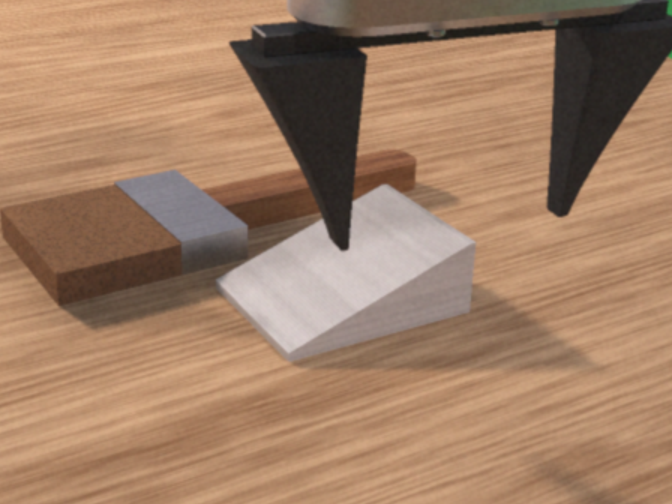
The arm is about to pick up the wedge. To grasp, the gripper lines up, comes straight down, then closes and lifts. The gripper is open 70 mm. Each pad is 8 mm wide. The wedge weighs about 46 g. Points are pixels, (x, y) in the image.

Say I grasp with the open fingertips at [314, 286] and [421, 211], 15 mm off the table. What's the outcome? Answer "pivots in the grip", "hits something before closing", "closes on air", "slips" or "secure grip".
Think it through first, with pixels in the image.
Way in: clear.
The fingers overlap it by 11 mm from their tips.
They meet a corner or a slope.
That's too steep for friction to hold.
Answer: slips
